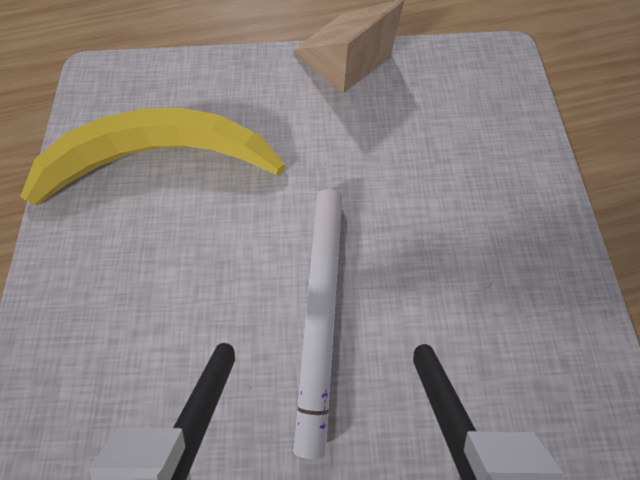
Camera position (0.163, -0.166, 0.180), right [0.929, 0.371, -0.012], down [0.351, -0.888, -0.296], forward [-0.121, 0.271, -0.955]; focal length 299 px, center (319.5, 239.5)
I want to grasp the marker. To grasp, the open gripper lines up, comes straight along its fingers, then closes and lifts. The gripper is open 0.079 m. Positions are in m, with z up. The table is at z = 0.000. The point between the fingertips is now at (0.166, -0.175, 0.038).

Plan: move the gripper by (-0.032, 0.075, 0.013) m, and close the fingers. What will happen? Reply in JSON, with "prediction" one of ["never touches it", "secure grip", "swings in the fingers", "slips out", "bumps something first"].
{"prediction": "never touches it"}

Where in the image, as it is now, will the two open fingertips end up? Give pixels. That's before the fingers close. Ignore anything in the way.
(238, 176) and (401, 176)

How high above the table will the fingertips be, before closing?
0.051 m
